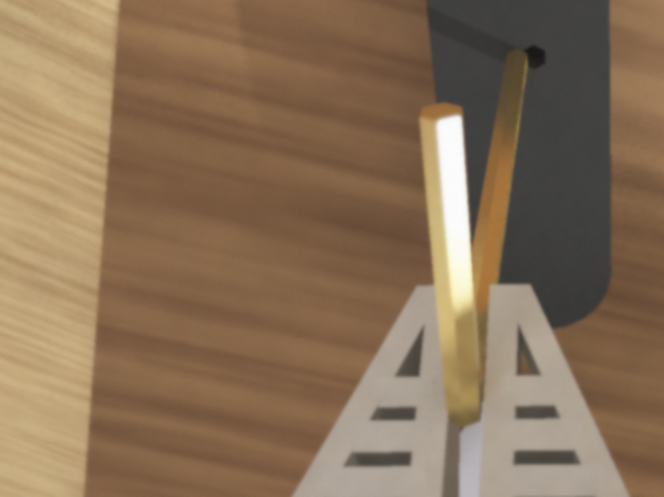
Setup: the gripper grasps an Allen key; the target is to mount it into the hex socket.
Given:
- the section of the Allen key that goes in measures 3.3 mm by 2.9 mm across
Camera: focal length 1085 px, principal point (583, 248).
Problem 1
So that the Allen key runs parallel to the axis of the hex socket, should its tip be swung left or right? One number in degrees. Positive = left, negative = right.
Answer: 1
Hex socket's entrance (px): (533, 57)
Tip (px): (517, 58)
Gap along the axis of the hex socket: 0.2 mm
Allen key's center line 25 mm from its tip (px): (505, 133)

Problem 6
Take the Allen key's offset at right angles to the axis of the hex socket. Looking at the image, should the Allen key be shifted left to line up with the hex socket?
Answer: No

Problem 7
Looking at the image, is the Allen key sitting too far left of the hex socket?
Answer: Yes
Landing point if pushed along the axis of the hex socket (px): (517, 58)
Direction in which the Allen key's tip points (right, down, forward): [0.01, -0.53, 0.85]
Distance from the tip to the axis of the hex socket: 2.4 mm
